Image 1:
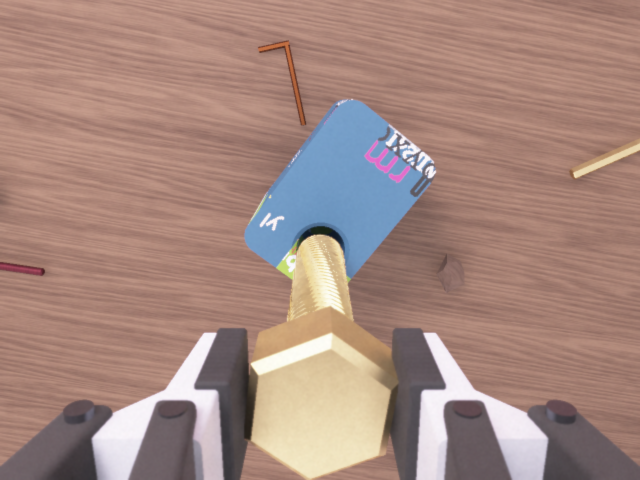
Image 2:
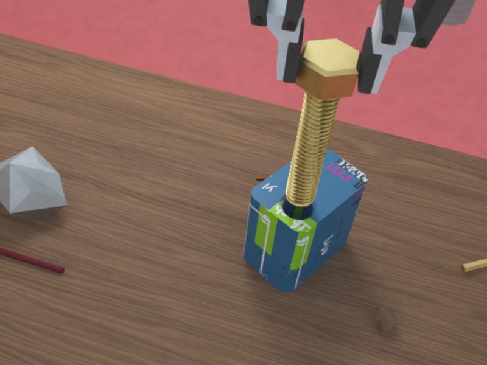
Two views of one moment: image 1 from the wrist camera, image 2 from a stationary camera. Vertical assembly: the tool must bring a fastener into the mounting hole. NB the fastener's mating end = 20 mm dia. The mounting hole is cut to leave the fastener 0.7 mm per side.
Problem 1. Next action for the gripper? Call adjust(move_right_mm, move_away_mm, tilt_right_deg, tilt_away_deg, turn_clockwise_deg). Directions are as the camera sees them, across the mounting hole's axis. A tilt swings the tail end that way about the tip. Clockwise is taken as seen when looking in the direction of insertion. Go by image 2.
adjust(0.3, -0.3, 0, 0, 0)
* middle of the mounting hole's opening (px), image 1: [320, 250]
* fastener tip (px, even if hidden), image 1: [319, 256]
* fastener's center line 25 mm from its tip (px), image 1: [319, 276]
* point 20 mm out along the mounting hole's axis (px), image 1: [320, 265]
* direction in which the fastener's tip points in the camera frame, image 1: [0.00, -0.27, 0.96]
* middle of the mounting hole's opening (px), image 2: [298, 205]
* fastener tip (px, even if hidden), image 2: [299, 196]
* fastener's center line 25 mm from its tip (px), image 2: [305, 170]
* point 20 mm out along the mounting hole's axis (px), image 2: [302, 185]
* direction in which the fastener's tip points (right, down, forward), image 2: [-0.07, 0.68, 0.73]
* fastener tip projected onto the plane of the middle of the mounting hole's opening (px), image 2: [297, 205]
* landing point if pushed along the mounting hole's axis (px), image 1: [319, 250]
